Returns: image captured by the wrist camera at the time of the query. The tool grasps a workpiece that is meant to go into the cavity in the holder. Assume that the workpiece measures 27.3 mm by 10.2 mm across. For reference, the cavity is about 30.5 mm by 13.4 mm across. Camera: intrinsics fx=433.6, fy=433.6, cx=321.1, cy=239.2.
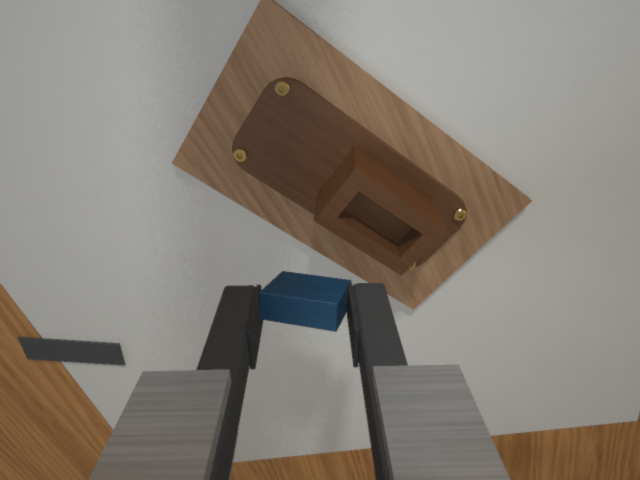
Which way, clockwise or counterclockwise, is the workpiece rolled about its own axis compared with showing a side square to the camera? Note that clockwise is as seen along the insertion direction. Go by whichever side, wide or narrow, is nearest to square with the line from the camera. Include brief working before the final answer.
Across its leading end, its midline runs from (282, 282) to (351, 292)
Square to the camera, that would run from (288, 265) to (344, 309)
So it's rolled about 33° counterclockwise
=> counterclockwise
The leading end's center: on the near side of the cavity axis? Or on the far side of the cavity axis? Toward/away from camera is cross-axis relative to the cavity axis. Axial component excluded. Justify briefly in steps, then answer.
Leading end at (316, 287), cavity at (380, 226)
Gap along the axis ≈ 11.1 mm
Pushed straight in, it lands at (317, 270)
Its miss has a component of 43.2 px to the far side
Scale that way ≈ 2.16 px/mm
Offset = 43.2 / 2.16 = 20.0 mm
=> far side
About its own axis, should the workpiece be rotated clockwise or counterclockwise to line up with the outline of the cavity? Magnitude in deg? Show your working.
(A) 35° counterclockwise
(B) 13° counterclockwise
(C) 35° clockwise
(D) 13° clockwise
Across its leading end, its midline runs from (282, 282) to (351, 292)
Matched to the cavity, that would run from (288, 264) to (343, 310)
So it's rolled about 35° counterclockwise
=> C
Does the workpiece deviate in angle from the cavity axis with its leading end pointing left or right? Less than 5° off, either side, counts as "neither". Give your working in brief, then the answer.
Leading end at (316, 287)
20 mm back along its center line: (299, 309)
If it were straight, that would be at (313, 323)
The difference has a component of 12.8 px left
At about 2.93 px/mm, that's 12.8 / 2.93 = 4.4 mm
Its rear end leans asin(4.4 / 20) = 13° that way, so its leading end points right
=> right
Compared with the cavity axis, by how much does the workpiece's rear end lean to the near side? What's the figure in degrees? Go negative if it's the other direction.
17
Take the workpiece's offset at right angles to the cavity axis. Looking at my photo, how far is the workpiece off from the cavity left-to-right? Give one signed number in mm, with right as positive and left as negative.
-24.7 mm
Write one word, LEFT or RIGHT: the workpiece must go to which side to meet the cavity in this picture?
RIGHT
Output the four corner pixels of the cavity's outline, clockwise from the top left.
(358, 191), (423, 234), (399, 258), (336, 217)
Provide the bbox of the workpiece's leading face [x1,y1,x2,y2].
[282, 270, 351, 305]
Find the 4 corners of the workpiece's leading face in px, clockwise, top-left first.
(282, 270), (351, 279), (350, 305), (282, 295)
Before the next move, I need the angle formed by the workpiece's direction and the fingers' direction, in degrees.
20
